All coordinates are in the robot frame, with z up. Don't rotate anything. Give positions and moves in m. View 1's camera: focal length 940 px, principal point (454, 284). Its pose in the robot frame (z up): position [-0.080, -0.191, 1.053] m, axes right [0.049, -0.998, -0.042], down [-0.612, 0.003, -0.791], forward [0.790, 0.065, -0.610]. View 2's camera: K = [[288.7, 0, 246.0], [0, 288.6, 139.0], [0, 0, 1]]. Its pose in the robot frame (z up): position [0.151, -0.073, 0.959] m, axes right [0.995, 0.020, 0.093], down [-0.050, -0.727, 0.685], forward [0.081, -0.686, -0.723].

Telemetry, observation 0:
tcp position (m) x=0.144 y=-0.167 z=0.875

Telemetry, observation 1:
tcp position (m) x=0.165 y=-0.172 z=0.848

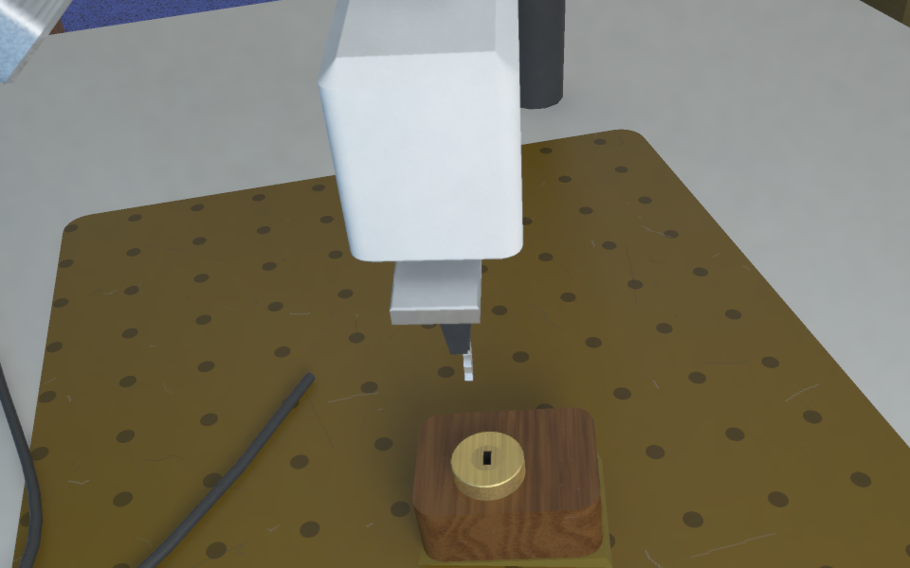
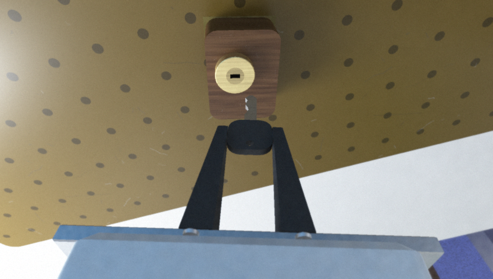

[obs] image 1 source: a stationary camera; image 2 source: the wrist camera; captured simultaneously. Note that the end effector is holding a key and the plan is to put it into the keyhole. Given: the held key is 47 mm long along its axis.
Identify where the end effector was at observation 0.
x=0.144 y=-0.167 z=0.875
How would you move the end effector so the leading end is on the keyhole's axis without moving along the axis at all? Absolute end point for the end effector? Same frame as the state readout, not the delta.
x=0.158 y=-0.175 z=0.848
